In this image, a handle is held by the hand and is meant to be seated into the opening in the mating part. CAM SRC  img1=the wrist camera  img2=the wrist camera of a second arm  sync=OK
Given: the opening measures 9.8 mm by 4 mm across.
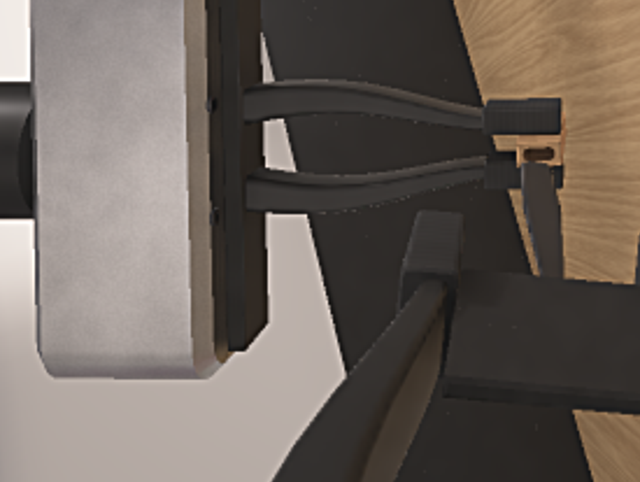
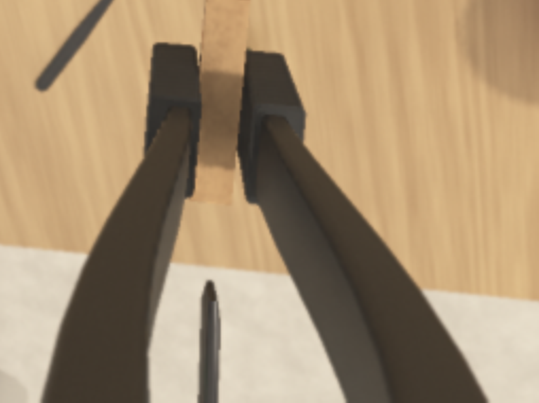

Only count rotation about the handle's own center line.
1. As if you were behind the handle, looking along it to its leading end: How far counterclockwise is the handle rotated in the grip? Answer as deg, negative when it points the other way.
0
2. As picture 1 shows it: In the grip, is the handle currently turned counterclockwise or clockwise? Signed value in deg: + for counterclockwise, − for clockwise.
0
